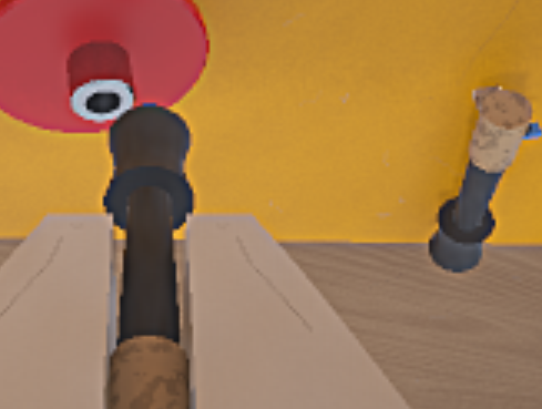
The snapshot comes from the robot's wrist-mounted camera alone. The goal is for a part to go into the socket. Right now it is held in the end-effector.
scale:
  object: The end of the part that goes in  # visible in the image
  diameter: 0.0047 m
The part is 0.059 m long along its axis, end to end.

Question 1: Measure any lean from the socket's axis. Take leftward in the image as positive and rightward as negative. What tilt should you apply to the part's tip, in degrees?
6°
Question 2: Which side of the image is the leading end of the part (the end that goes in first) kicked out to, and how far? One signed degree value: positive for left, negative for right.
-6°
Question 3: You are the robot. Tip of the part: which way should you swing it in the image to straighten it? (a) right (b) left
b
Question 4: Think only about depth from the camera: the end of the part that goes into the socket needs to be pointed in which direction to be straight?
Toward the camera
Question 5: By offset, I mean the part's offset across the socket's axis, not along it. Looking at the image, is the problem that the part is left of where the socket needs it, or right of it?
It's right of it.
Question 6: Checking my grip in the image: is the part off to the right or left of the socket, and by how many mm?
Right, 6.2 mm
